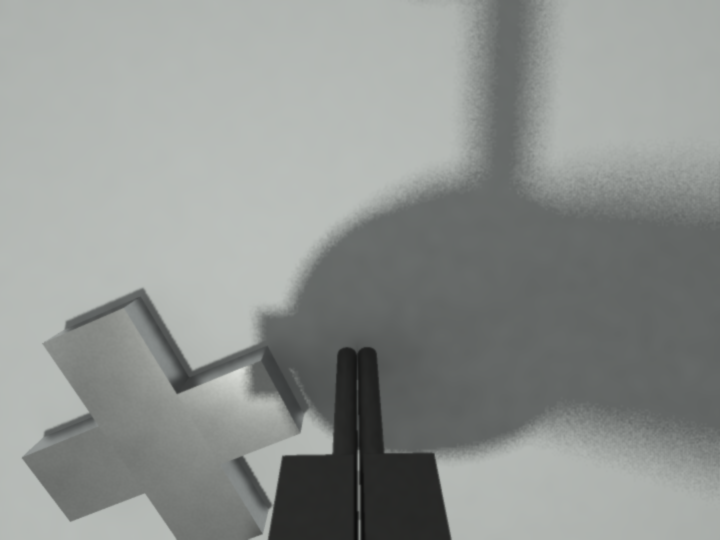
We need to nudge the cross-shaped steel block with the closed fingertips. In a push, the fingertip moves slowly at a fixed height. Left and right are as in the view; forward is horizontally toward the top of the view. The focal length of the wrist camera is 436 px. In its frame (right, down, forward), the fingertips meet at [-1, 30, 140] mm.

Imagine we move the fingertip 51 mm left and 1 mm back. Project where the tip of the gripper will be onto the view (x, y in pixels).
[197, 366]

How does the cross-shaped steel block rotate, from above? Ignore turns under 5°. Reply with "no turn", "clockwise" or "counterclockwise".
counterclockwise
